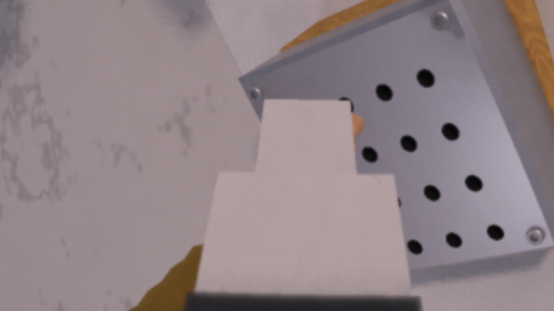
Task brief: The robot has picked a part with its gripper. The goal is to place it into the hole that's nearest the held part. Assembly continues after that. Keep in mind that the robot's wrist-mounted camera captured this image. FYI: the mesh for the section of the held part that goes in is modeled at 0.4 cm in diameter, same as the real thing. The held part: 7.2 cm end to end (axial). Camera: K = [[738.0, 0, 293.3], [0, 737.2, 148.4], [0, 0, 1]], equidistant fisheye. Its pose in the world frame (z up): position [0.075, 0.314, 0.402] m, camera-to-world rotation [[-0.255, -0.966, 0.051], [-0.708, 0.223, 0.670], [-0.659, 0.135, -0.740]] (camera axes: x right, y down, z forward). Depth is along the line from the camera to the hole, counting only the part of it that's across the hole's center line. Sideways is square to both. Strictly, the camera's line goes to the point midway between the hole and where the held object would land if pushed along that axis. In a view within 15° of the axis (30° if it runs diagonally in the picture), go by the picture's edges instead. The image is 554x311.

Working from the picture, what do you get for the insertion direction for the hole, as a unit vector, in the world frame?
[0.32, 0.00, -0.95]

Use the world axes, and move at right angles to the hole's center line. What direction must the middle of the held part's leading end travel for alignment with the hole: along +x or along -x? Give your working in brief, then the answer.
Move down in the image ≈ 2.5 mm, along [-0.90, -0.32, -0.30]
Move farther from the camera ≈ 0.3 mm, along [-0.30, 0.95, -0.10]
x: 2.5 × -0.9 + 0.3 × -0.3 = -2.3 mm
Answer: -x

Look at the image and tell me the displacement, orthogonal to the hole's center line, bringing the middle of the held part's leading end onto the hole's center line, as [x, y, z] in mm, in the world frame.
[-2.4, -0.5, -0.8]

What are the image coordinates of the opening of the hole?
(425, 78)

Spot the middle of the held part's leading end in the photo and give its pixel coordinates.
(356, 122)

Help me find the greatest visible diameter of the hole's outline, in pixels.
20 px

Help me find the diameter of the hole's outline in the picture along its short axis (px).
17 px

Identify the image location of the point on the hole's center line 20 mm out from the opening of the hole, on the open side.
(386, 113)

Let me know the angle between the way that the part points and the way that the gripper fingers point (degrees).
29 degrees

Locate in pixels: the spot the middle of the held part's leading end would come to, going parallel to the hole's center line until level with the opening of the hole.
(419, 69)
